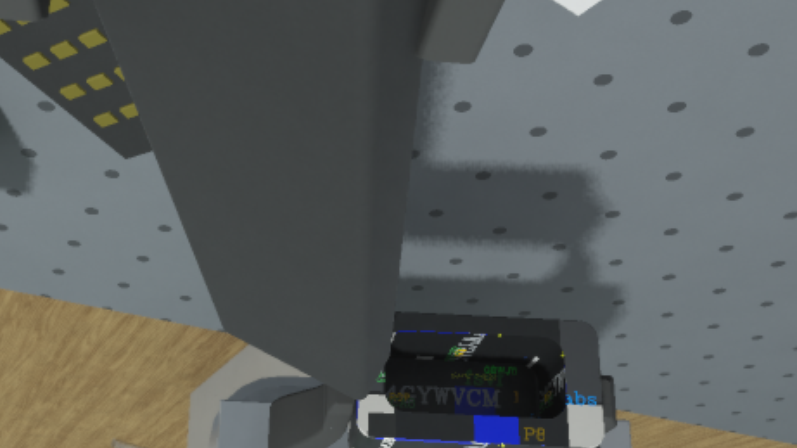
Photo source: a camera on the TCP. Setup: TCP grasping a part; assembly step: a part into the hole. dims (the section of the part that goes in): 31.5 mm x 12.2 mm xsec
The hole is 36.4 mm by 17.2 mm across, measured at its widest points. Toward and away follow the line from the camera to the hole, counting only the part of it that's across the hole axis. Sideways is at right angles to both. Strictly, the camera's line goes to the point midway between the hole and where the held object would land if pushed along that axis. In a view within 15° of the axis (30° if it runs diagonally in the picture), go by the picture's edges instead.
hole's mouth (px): (475, 373)
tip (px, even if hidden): (305, 339)
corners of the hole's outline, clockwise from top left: (385, 329), (563, 337), (567, 419), (384, 410)
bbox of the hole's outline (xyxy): [384, 329, 567, 419]
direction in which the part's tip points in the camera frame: [0.08, 0.32, 0.94]
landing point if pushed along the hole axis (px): (303, 355)
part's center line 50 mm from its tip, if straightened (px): (321, 225)

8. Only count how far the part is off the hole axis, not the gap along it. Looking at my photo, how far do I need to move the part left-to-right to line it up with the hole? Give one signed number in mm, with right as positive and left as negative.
+33.0 mm

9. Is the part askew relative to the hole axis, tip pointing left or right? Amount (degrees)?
right, 5.2°

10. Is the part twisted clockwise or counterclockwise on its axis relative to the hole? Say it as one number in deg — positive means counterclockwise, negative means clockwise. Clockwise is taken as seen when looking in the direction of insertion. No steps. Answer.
-27.2

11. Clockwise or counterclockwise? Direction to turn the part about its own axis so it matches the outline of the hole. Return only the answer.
counterclockwise
